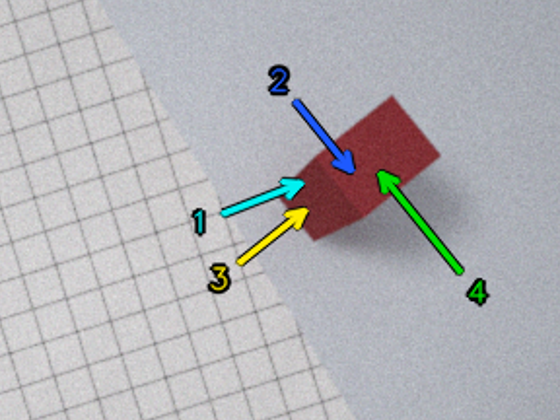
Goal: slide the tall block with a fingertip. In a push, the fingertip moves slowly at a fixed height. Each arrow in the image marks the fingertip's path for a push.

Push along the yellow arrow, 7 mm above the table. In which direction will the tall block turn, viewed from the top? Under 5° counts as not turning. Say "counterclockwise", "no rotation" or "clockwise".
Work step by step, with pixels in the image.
The push goes from (240, 262) to (304, 210).
In the image, it goes mostly right.
The center of mass is at (347, 178). Projected to the push's height, it's at (329, 191).
The push's line passes through the center of mass.
Pushing right, through the center of mass, slides it with almost no turn.
Answer: no rotation
